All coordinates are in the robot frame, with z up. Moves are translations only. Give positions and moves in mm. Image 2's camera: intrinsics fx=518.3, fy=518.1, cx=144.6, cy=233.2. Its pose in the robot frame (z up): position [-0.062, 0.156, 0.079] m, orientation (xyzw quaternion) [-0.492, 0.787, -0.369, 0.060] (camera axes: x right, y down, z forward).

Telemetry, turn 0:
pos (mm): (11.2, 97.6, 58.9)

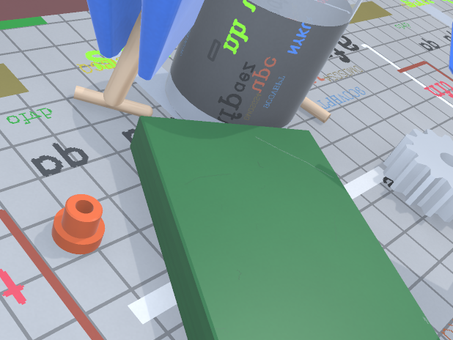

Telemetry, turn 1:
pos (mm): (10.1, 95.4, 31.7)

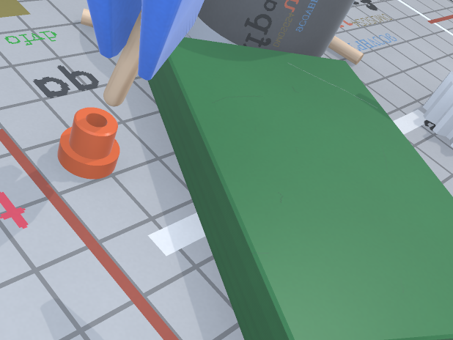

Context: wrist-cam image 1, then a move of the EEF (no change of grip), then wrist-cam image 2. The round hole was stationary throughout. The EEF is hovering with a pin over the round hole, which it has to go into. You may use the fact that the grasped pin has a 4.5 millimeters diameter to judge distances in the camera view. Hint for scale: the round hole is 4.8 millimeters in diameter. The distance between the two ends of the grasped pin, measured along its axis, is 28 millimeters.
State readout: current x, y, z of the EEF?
(10.1, 95.4, 31.7)

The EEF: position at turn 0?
(11.2, 97.6, 58.9)
